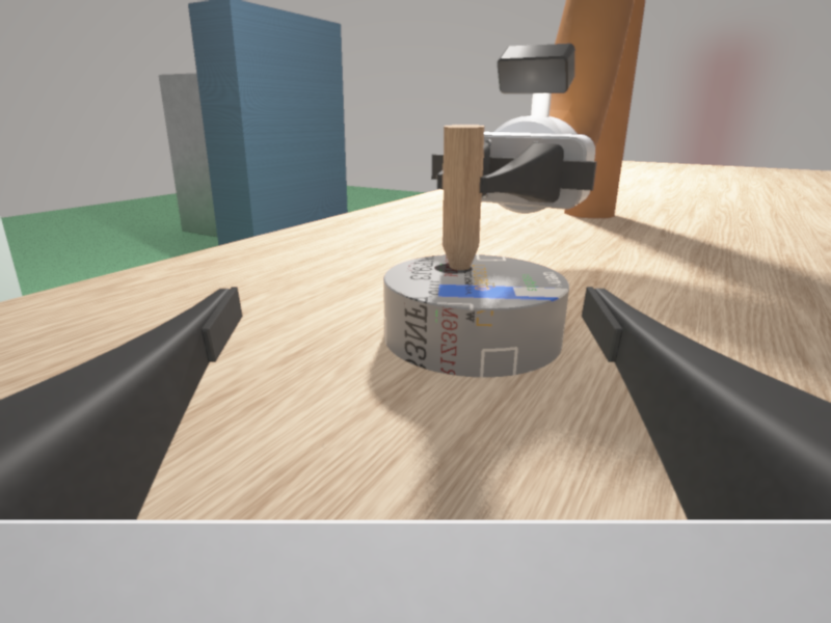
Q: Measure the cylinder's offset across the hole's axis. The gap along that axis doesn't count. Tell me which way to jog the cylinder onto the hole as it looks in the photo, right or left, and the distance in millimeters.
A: Left, 4.1 millimeters
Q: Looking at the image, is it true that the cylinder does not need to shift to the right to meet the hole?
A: Yes
